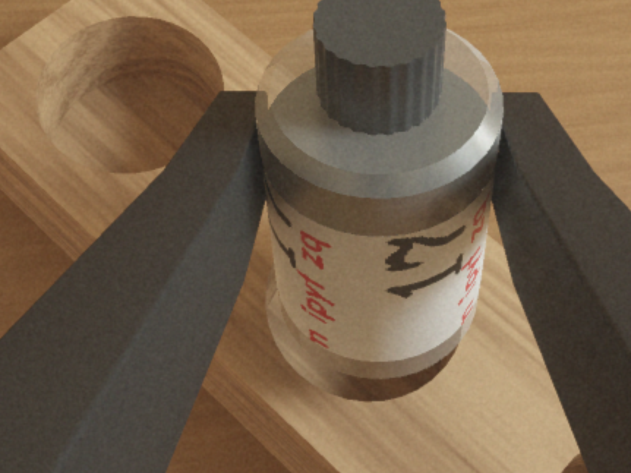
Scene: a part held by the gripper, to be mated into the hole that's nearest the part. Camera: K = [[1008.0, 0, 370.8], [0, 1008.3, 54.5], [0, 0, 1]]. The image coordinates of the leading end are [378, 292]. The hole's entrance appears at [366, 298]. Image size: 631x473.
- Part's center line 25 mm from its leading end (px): [378, 199]
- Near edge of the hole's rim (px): [331, 394]
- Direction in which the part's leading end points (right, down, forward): [0.00, 0.70, 0.71]

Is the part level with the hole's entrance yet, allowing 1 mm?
No
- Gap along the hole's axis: 9.4 mm
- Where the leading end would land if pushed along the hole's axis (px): [370, 312]

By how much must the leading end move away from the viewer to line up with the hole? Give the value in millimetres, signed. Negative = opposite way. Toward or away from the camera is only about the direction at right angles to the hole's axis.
+2.0

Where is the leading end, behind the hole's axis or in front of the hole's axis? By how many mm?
2.0 mm in front

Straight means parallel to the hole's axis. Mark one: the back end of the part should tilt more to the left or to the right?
right

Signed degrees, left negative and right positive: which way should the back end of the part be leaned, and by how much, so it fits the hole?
+10°

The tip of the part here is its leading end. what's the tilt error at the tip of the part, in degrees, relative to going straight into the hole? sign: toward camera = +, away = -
+8°

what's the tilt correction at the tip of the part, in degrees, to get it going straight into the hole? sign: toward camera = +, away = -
-8°
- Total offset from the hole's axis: 2.5 mm
